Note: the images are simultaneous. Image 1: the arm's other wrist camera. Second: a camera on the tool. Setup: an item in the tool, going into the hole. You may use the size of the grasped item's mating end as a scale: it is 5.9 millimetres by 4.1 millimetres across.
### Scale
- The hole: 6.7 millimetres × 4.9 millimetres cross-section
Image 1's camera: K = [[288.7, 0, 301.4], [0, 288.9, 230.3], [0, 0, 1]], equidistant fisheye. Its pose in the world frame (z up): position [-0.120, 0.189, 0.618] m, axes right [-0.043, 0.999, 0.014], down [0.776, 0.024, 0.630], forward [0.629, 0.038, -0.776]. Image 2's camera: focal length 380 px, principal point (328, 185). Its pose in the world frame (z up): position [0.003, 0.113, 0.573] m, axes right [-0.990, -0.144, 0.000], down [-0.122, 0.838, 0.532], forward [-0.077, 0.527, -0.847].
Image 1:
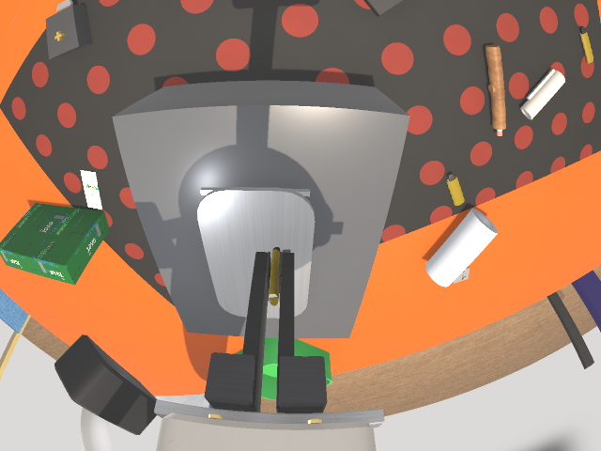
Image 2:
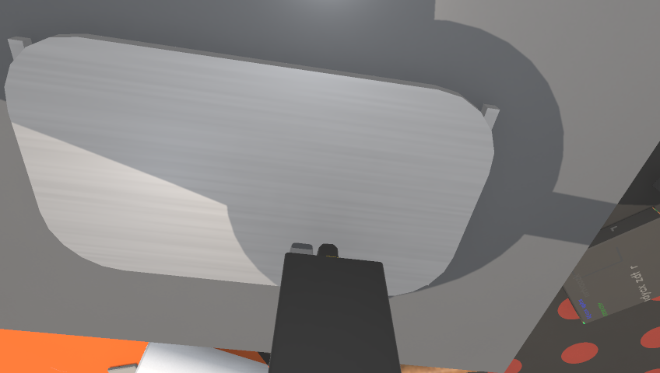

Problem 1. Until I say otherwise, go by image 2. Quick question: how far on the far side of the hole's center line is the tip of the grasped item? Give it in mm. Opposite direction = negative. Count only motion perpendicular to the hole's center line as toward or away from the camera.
-4.8

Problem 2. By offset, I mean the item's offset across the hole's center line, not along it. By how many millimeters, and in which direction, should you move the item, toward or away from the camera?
4.8 mm away from the camera

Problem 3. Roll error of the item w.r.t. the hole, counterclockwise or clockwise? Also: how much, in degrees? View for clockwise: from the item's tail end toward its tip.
counterclockwise, 4.1°

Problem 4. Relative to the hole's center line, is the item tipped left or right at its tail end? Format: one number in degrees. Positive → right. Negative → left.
0.0
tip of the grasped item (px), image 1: (276, 249)
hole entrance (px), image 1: (286, 253)
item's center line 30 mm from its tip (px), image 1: (274, 289)
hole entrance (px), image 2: (301, 250)
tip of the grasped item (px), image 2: (327, 247)
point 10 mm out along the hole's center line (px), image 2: (299, 276)
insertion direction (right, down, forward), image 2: [0.00, -0.53, 0.85]
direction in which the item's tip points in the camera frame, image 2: [0.00, -0.53, 0.85]
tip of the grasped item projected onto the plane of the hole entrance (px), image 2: (327, 238)
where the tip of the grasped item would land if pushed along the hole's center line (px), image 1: (277, 245)
